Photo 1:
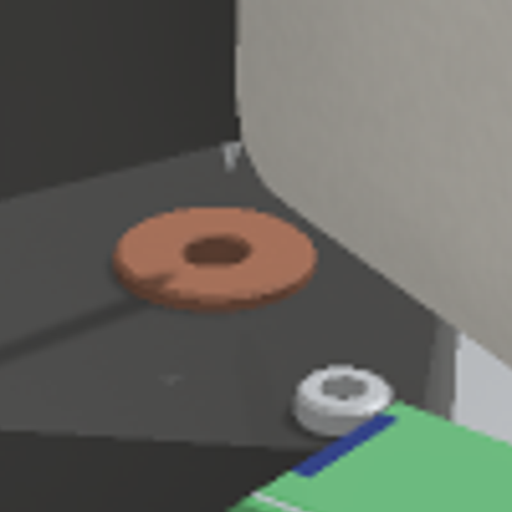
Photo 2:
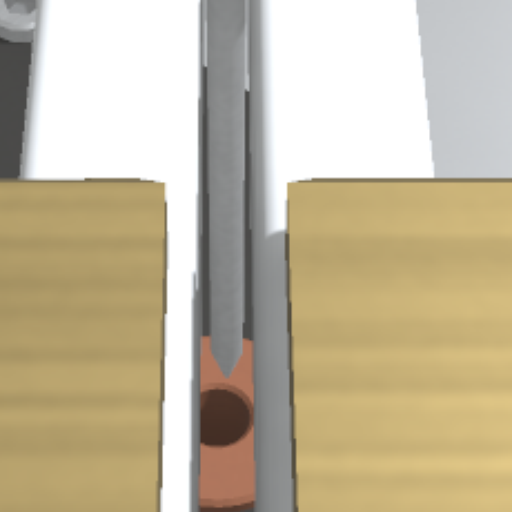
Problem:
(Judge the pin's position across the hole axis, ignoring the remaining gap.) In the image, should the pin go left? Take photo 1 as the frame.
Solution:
Yes

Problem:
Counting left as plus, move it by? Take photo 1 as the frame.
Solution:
1.2 mm
